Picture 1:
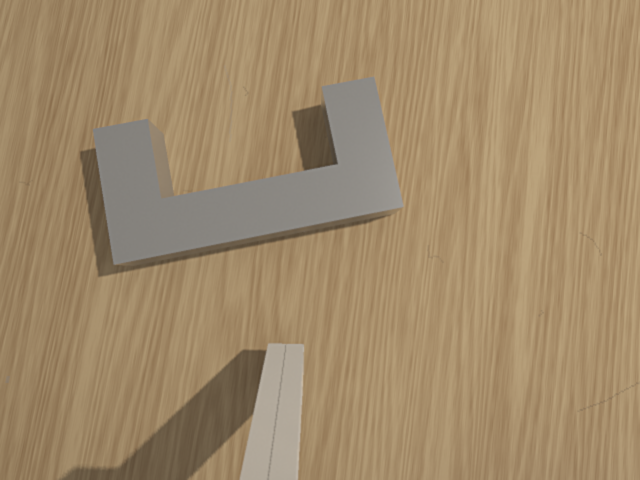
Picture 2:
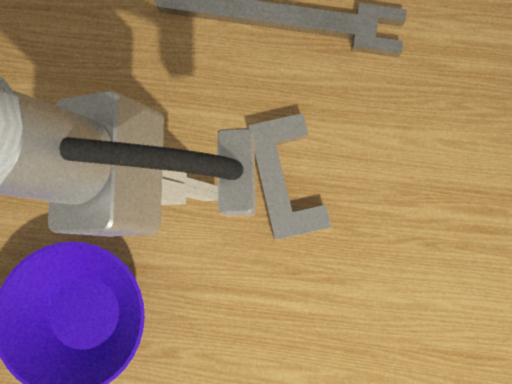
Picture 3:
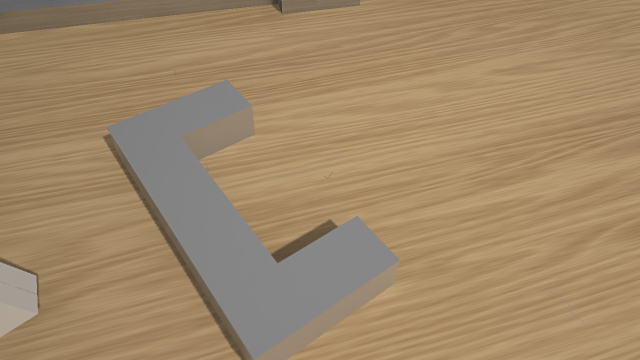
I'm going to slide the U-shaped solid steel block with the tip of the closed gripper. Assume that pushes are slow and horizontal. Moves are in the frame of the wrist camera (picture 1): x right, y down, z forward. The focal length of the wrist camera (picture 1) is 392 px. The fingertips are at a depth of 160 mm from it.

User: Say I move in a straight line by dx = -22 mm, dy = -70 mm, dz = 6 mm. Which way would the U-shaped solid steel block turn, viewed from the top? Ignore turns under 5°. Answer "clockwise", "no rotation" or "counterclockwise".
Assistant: clockwise
